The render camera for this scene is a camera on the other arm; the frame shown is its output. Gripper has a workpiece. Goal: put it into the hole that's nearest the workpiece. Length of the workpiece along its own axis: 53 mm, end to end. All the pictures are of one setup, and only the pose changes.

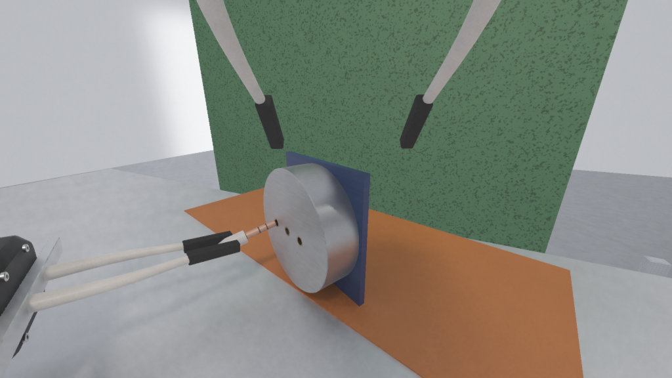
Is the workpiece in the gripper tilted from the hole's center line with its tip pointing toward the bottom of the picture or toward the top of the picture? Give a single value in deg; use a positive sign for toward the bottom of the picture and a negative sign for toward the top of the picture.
-7.7
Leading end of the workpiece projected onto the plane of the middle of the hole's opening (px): (276,222)
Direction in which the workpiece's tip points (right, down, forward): [0.80, -0.36, 0.47]

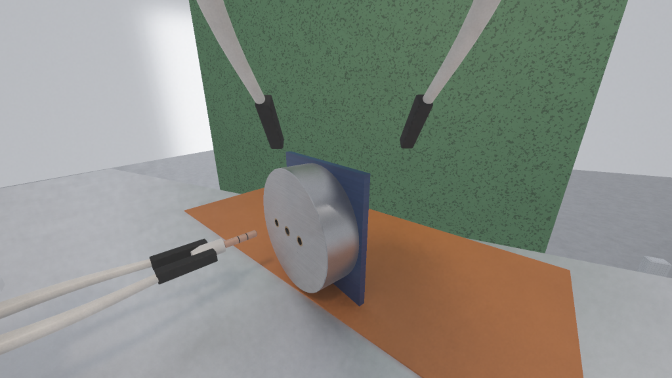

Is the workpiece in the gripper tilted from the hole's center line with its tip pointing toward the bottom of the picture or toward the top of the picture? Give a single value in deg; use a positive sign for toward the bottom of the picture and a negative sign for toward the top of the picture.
-2.3
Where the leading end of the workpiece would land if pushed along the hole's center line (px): (277,226)
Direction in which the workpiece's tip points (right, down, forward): [0.72, -0.22, 0.66]

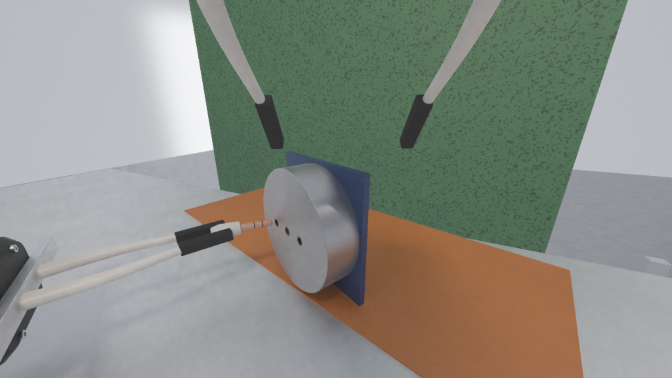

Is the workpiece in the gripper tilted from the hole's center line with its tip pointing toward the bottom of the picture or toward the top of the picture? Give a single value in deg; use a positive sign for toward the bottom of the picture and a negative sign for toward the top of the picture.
7.4
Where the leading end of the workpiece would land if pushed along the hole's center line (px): (274,221)
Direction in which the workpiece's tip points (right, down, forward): [0.83, -0.09, 0.54]

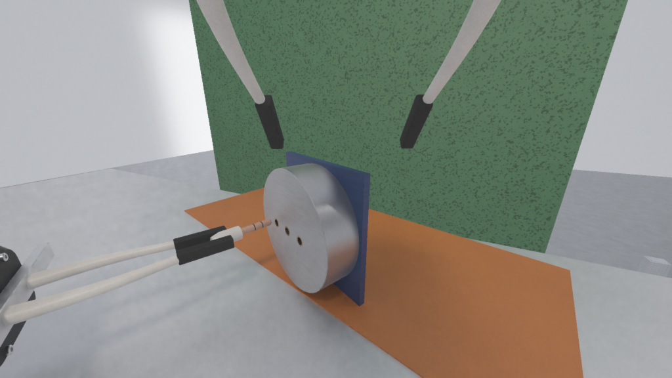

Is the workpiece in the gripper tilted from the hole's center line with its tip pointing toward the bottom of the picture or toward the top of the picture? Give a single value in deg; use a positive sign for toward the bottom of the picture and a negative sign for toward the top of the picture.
-2.6
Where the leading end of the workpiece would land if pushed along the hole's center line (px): (275,219)
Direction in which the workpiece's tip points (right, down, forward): [0.71, -0.22, 0.67]

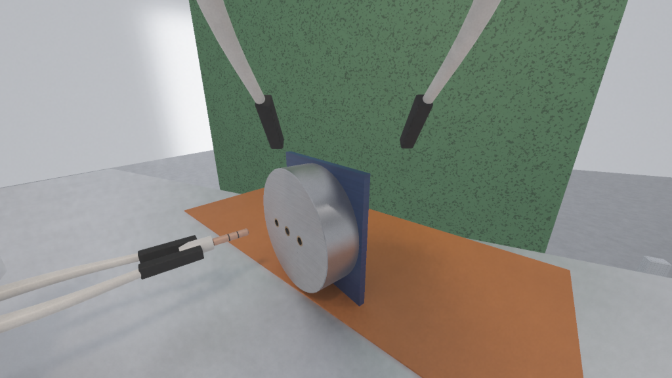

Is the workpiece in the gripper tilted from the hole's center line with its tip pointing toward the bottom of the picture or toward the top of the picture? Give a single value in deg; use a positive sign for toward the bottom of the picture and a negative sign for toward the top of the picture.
0.0
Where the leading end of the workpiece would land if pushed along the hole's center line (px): (276,222)
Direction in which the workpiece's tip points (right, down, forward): [0.78, -0.20, 0.59]

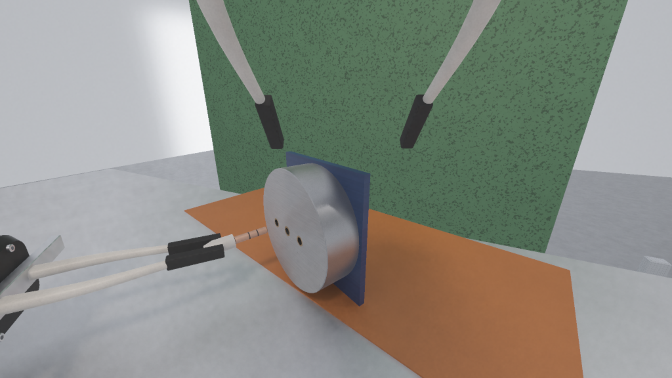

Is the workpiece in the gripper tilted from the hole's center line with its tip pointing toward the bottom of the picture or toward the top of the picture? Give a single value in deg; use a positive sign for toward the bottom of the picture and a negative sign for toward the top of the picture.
-1.1
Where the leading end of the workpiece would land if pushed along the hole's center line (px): (278,225)
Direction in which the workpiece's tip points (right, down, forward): [0.80, -0.23, 0.55]

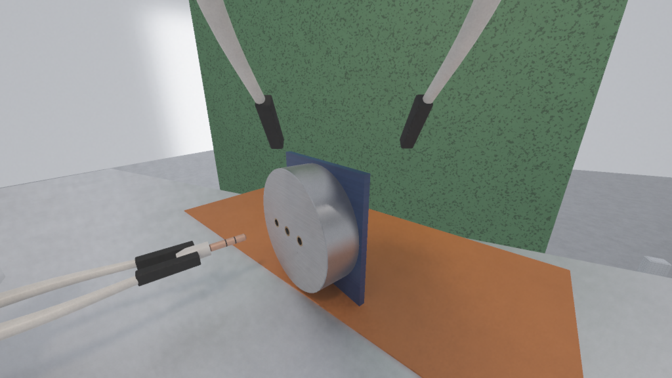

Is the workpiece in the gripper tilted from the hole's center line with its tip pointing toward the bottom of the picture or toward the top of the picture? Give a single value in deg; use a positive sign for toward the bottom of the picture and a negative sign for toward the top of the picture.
-0.1
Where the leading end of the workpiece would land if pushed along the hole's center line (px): (277,226)
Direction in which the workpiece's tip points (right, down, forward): [0.80, -0.21, 0.56]

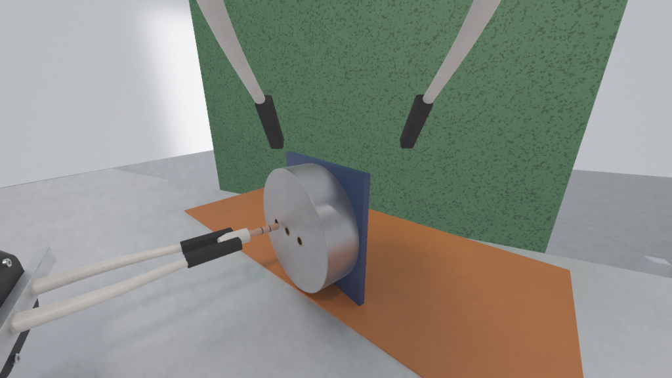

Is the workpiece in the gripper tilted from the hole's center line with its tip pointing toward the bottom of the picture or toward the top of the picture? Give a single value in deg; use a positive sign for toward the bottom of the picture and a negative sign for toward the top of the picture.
1.5
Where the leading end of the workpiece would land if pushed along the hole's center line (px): (279,225)
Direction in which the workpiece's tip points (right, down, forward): [0.73, -0.15, 0.67]
